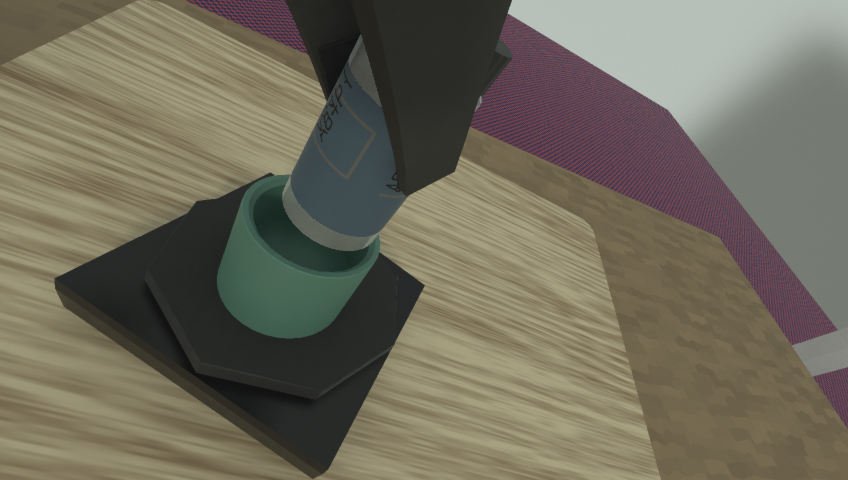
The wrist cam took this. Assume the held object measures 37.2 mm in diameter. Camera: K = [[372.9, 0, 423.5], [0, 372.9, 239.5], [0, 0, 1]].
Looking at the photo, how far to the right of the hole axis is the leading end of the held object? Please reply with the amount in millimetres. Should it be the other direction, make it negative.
3.0
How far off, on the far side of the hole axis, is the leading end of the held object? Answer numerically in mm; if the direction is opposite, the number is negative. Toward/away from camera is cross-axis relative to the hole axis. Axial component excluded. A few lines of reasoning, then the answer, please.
Leading end at (330, 214), hole at (317, 221)
Gap along the axis ≈ 8.6 mm
Pushed straight in, it lands at (322, 229)
Its miss has a component of 5.0 px to the near side
Scale that way ≈ 1.66 px/mm
Offset = 5.0 / 1.66 = 3.0 mm
Final answer: -3.0
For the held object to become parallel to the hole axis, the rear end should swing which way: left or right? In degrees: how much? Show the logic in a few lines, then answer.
Leading end at (330, 214)
30 mm back along its center line: (368, 155)
If it were straight, that would be at (364, 151)
The difference has a component of 5.1 px right
At about 3.12 px/mm, that's 5.1 / 3.12 = 1.6 mm
Its rear end leans asin(1.6 / 30) = 3° that way, so its leading end points left
Final answer: Left, 3°
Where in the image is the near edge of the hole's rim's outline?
(296, 259)
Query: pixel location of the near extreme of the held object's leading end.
(316, 242)
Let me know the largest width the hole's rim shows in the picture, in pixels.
124 px
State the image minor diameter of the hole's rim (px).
77 px
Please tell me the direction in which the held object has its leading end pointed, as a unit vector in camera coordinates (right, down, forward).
[-0.55, 0.61, 0.57]
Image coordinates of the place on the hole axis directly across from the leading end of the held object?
(325, 206)
